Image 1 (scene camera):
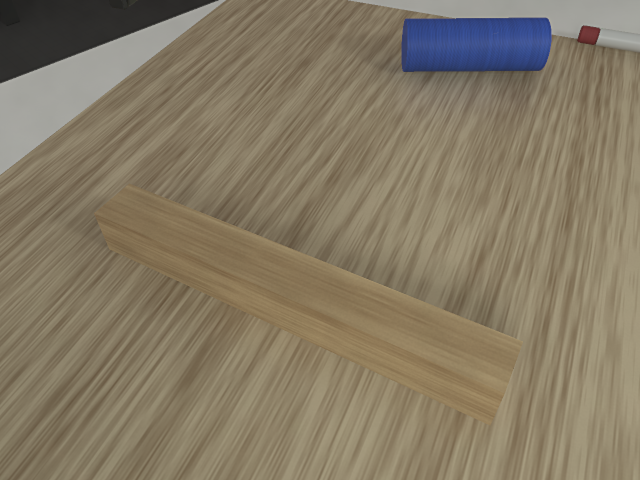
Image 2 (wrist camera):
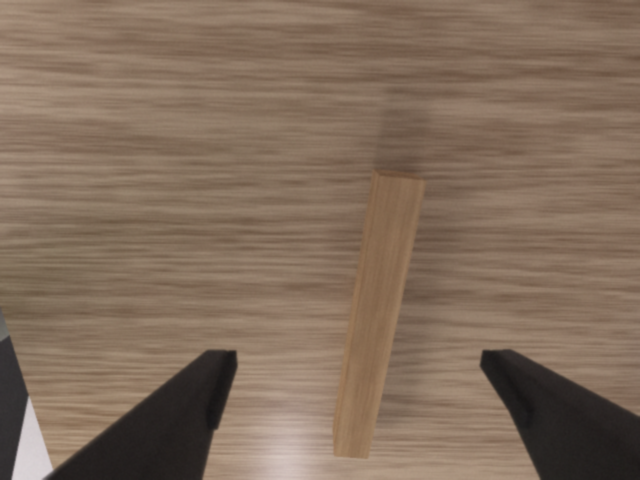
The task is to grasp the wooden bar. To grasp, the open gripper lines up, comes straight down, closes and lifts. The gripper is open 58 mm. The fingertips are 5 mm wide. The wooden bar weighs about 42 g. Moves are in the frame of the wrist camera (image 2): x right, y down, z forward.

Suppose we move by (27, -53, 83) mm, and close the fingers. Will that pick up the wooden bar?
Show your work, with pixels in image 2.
Open fingertips: (334, 187) and (456, 187)
Their height above the table: 6 mm
Way in: clear.
The fingers overlap it by 15 mm from their tips.
Width at the pads: 20 mm
Once gripped, the pads press on it about 5° from head-on.
Weight: about 42 g
Center of mass: (370, 327), 75 mm horizontally from the middle of where it's gripped
The pads can hold that.
Answer: Yes.
